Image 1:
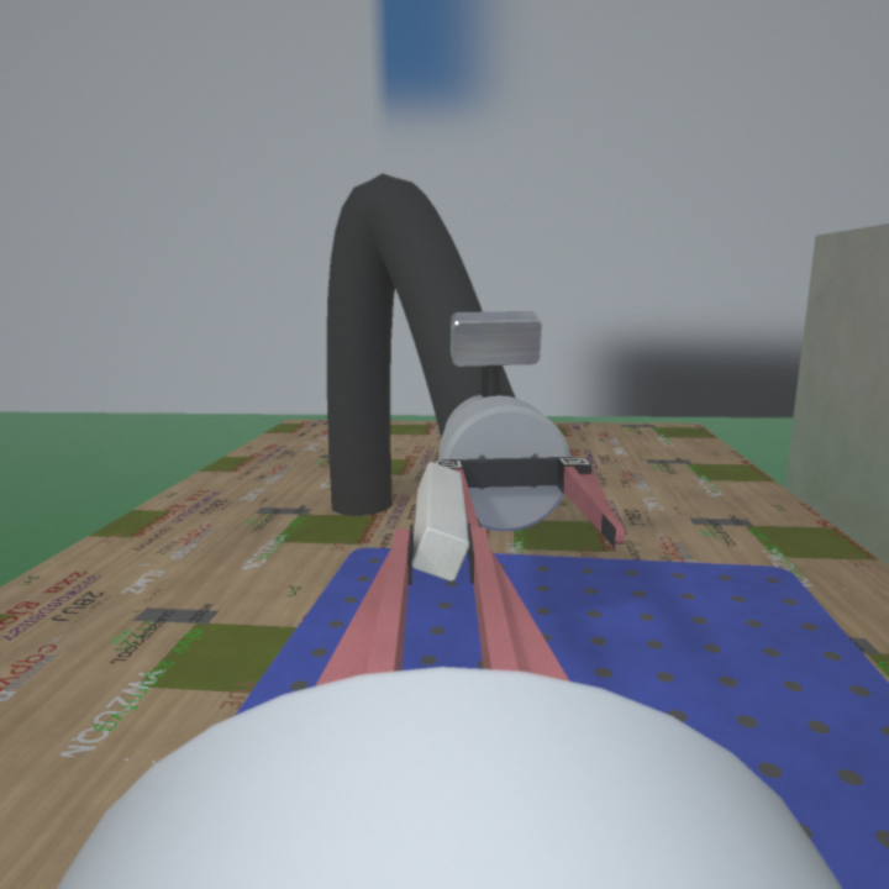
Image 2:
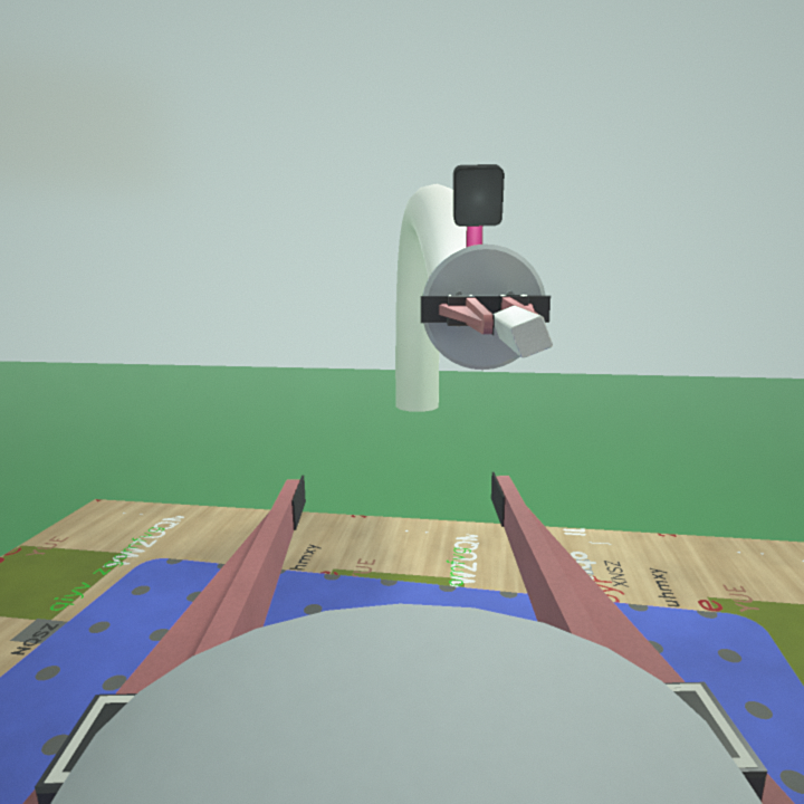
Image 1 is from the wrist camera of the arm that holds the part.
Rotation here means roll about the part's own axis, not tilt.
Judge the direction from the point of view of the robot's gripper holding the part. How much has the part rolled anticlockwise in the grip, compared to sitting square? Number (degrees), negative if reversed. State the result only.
-22.0

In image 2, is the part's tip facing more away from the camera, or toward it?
Toward

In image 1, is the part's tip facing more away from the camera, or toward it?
Away
